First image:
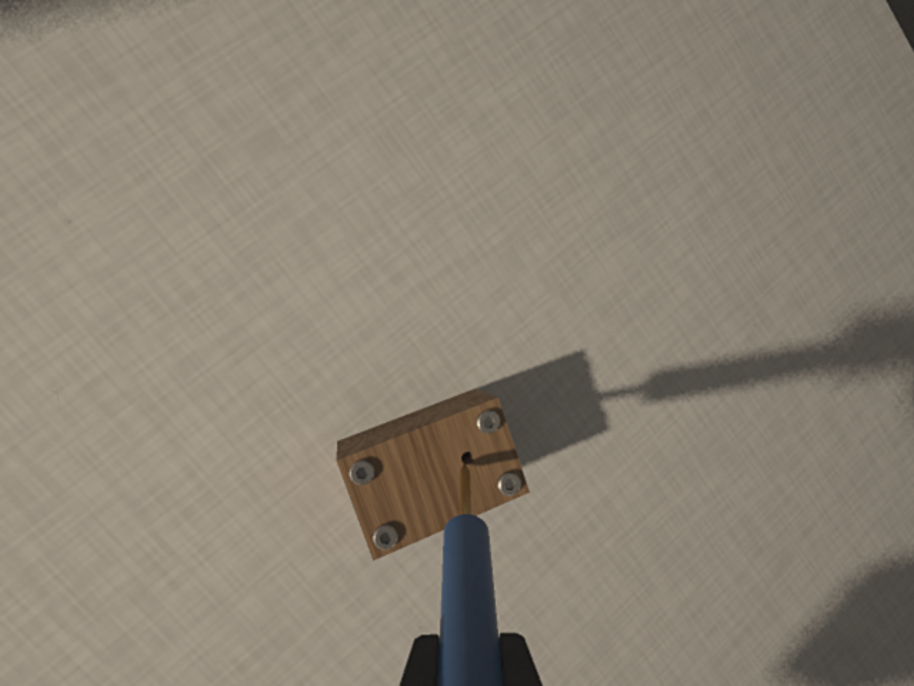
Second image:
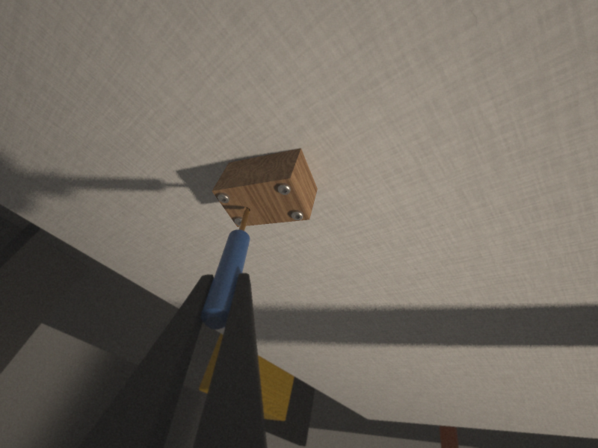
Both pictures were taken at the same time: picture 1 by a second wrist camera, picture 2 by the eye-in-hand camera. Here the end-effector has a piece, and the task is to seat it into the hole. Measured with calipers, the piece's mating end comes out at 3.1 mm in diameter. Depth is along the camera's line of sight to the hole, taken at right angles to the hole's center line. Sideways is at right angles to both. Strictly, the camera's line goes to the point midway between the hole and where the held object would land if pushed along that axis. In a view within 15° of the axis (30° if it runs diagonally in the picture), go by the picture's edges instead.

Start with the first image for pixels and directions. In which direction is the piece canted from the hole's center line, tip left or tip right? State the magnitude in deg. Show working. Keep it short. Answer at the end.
Tip at [464, 464]
50 mm back along its center line: [467, 593]
If it were straight, that would be at [522, 525]
The difference has a component of 50.7 px left
At about 4.82 px/mm, that's 50.7 / 4.82 = 10.5 mm
Its tail end leans asin(10.5 / 50) = 12° that way, so its tip points right
So: right, 12 deg
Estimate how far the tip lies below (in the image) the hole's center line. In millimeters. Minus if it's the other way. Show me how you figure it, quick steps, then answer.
Tip at [464, 464], hole at [467, 458]
Gap along the axis ≈ 0.2 mm
Pushed straight in, it lands at [464, 464]
Its miss has a component of 5.6 px down in the image
Scale that way ≈ 3.39 px/mm
Offset = 5.6 / 3.39 = 1.7 mm
So: +1.7
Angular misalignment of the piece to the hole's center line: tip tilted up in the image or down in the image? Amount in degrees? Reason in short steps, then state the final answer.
Tip at [464, 464]
50 mm back along its center line: [467, 593]
If it were straight, that would be at [522, 525]
The difference has a component of 69.3 px down in the image
At about 4.97 px/mm, that's 69.3 / 4.97 = 13.9 mm
Its tail end leans asin(13.9 / 50) = 16° that way, so its tip points up in the image
So: up, 16 deg
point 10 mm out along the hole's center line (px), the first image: [476, 466]
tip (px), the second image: [248, 208]
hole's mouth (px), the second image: [247, 209]
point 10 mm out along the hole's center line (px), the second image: [241, 221]
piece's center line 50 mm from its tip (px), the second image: [232, 262]
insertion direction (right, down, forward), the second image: [0.21, -0.73, 0.65]
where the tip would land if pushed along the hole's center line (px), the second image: [248, 207]
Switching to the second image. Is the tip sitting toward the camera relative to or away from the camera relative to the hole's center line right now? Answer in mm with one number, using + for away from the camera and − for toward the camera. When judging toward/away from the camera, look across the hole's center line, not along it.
-1.9
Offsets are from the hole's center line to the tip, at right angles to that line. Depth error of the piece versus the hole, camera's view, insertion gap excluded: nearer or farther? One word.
nearer
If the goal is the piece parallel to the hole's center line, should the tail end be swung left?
yes
